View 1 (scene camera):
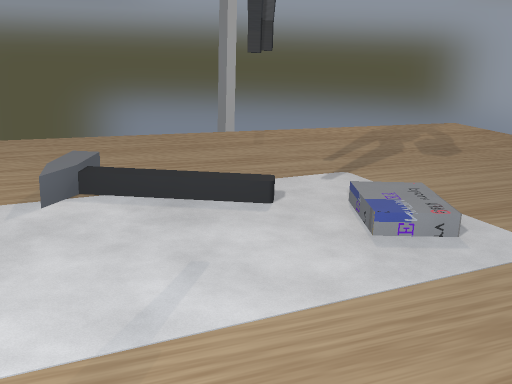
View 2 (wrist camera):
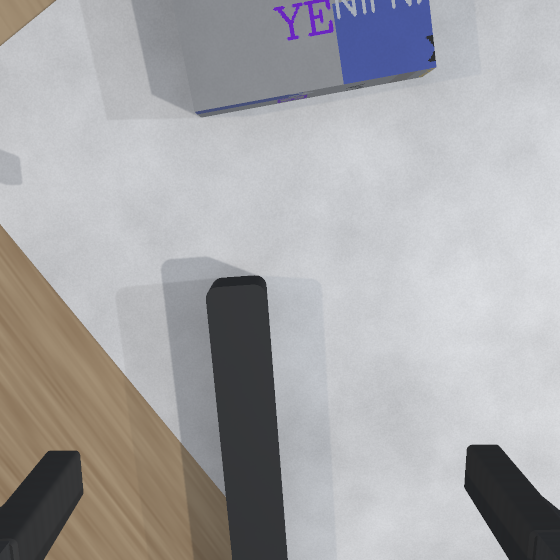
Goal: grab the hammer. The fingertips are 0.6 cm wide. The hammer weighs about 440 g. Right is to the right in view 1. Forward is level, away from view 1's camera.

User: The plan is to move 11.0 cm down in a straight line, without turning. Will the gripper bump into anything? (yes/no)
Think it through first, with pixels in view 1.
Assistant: Path of the gripper's tip: [261, 51] to [256, 188]
Height above the table: 12.3 cm to 1.3 cm
Nothing is in the way.
Answer: no
